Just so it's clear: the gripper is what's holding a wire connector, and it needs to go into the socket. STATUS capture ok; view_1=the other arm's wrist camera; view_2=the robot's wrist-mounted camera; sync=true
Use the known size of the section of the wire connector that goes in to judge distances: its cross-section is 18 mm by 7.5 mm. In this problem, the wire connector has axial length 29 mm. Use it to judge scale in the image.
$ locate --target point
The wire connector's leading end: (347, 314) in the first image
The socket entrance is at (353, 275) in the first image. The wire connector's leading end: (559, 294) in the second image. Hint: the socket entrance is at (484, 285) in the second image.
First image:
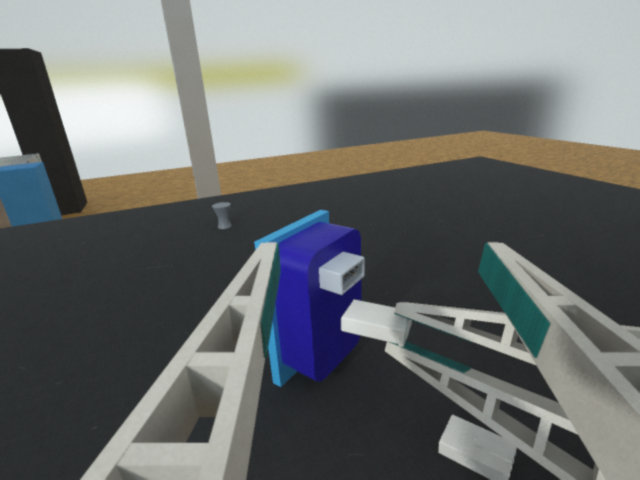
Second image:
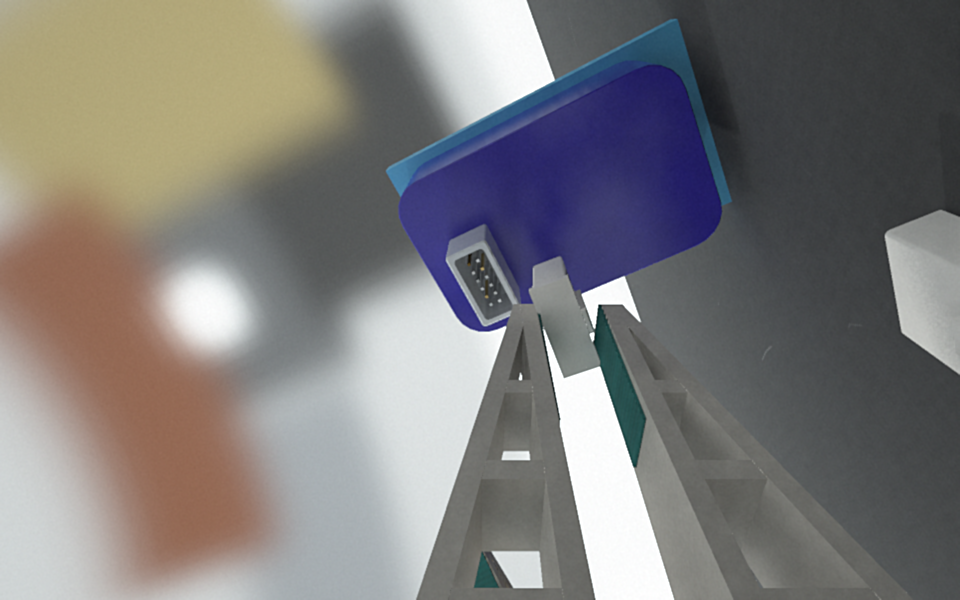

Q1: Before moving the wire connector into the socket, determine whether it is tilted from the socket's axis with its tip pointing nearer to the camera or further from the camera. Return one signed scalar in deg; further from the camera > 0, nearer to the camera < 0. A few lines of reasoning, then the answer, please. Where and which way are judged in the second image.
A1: If it were straight, the wire connector would be seen about 27° from end-on
It's seen about 14° from end-on
Its rear end leans 27 - 14 = 13° nearer to the camera, so its tip points further from the camera
Answer: 13
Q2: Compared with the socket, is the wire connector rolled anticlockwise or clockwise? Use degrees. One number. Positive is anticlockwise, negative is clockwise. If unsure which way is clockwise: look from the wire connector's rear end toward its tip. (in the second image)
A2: -3
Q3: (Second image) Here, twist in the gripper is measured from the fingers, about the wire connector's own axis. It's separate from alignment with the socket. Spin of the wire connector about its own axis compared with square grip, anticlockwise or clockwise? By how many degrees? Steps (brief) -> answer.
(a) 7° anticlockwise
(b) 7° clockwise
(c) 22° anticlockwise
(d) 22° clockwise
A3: Across its tip, its midline runs from (545, 299) to (573, 288)
Square in the fingers, that would run from (544, 293) to (574, 294)
So it's rolled about 22° anticlockwise
Answer: c
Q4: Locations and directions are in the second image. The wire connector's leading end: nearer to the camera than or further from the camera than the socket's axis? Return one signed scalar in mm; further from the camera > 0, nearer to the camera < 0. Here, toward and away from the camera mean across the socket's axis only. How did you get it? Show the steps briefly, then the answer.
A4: The second image: tip at (559, 294), socket at (484, 285)
The first image: tip at (347, 314), socket at (353, 275)
Let g be the gap along the axis, d the offset away from the second image's camera, and s the offset to the right in the second image
s ≈ 18.3 mm
In the second image it looks 1.7 mm out along the axis: 0.42 g + 0.89 d - 0.15 s = 1.7
In the first image it looks 2.4 mm out along the axis: 0.89 g - 0.45 d + 0.11 s = 2.4
Solving: g = 2.4 mm, d = 3.9 mm
Answer: 3.9
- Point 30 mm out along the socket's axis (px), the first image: (412, 292)
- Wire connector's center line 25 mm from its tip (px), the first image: (400, 325)
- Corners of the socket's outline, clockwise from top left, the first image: (342, 276), (363, 260), (363, 274), (343, 291)
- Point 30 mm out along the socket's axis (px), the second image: (482, 348)
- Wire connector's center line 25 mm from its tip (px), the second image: (564, 323)
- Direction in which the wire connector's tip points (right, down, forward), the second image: [0.10, -0.25, 0.96]
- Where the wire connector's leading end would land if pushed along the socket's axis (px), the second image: (558, 290)
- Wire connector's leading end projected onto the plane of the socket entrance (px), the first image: (343, 313)
